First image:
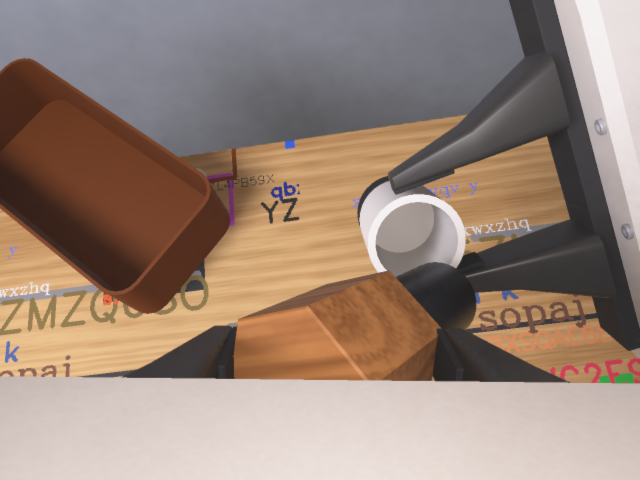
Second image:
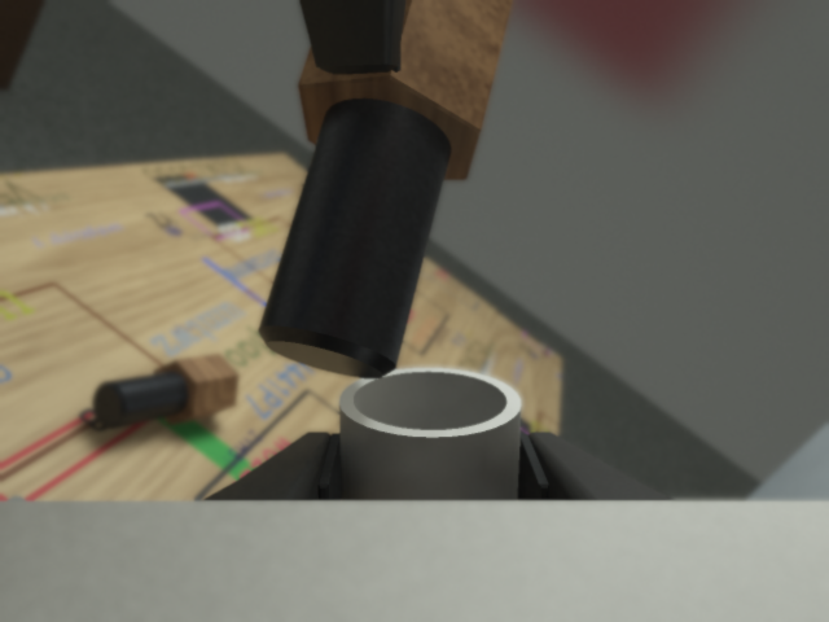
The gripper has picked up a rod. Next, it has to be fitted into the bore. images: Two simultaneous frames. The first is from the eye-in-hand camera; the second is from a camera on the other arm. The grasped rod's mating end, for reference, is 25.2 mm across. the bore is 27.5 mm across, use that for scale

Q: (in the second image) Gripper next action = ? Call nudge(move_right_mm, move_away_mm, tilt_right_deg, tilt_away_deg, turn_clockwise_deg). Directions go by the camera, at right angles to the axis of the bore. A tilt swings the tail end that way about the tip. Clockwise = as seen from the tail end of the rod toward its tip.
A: nudge(18.6, -0.1, -15, -31, 0)
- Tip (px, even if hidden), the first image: (440, 298)
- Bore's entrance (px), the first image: (416, 242)
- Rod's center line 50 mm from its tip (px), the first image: (366, 345)
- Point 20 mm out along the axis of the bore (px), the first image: (428, 258)
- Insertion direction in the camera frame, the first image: [0.01, -0.24, 0.97]
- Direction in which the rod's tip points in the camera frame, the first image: [0.57, -0.16, 0.81]
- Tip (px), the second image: (324, 361)
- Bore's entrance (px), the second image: (429, 397)
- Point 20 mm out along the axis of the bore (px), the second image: (430, 289)
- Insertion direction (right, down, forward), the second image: [0.00, 0.96, 0.27]
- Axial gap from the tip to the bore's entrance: 7.2 mm
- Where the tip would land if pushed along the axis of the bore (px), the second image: (325, 399)
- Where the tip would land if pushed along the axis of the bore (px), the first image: (435, 291)
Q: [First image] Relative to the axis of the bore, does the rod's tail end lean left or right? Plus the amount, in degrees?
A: Left, 33.7°
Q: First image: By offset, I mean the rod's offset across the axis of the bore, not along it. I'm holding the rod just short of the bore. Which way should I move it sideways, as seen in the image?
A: Left.
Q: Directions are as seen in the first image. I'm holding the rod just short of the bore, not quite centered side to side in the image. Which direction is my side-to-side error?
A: Rightward.
